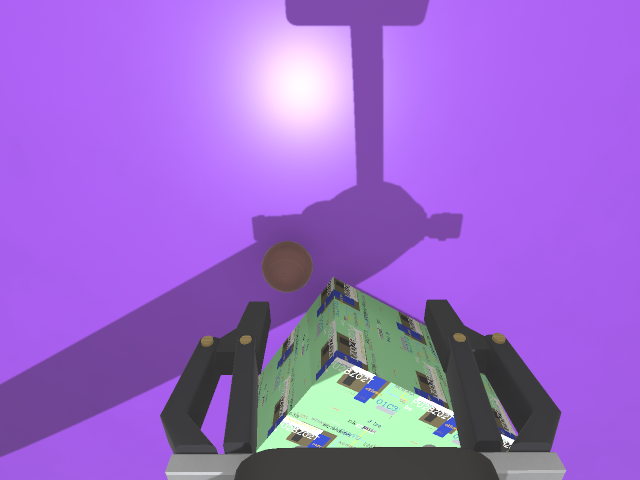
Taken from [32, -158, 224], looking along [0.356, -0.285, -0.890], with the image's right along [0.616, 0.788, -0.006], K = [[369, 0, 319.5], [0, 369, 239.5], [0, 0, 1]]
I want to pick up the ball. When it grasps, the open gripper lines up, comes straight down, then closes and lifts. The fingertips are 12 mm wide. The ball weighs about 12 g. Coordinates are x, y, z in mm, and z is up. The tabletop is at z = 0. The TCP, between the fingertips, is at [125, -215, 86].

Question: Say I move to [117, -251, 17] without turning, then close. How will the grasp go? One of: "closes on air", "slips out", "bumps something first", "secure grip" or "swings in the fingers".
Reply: secure grip

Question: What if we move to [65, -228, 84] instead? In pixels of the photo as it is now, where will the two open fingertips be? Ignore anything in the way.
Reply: [154, 234] and [324, 232]

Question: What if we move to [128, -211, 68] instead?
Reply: [285, 289] and [427, 287]

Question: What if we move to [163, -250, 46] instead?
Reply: [277, 337] and [392, 336]

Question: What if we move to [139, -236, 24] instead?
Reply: [273, 281] and [384, 280]

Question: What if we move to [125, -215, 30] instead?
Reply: [281, 253] and [401, 251]

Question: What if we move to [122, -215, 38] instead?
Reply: [277, 256] and [401, 254]

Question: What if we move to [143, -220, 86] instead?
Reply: [287, 339] and [436, 338]

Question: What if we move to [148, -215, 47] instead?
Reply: [305, 295] and [429, 293]
